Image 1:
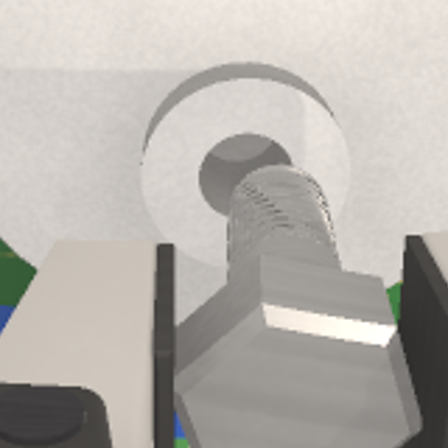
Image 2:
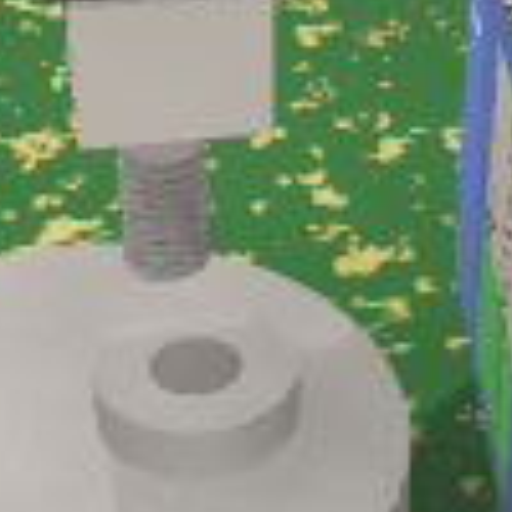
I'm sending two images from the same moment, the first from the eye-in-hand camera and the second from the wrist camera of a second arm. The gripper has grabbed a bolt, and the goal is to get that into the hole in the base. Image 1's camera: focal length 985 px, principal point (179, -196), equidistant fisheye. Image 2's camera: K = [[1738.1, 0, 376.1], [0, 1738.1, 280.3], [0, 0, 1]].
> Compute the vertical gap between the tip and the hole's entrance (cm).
1.44
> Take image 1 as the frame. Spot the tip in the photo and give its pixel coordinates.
(277, 207)
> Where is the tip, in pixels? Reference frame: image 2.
(167, 256)
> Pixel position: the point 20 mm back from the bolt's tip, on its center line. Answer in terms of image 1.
(287, 303)
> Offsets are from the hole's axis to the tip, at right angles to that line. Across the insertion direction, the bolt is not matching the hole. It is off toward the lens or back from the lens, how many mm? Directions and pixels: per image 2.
Back from the lens, 1.9 mm.
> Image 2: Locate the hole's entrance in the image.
(195, 365)
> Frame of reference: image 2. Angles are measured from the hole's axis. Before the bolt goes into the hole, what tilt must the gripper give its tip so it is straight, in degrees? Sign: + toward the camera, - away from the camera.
+3°
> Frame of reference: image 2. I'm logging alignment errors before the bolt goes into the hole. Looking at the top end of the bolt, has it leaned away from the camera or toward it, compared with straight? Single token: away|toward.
toward
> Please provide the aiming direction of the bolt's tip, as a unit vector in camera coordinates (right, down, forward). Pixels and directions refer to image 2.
[-0.03, 0.78, 0.63]
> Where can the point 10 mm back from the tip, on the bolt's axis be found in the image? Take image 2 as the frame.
(163, 184)
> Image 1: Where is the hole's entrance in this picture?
(246, 177)
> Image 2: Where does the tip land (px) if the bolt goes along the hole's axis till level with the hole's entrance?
(173, 356)
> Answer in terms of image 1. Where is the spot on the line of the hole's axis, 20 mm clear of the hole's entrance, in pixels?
(260, 253)
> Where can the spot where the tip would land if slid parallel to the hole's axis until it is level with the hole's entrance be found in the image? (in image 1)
(265, 158)
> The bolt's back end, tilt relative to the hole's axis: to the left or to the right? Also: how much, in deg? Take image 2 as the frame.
0°
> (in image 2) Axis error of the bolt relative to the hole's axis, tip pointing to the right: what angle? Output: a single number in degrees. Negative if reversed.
0
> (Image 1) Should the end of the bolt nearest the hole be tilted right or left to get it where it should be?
left
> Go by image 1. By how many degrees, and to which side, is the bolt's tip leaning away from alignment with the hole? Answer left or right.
3 degrees, right
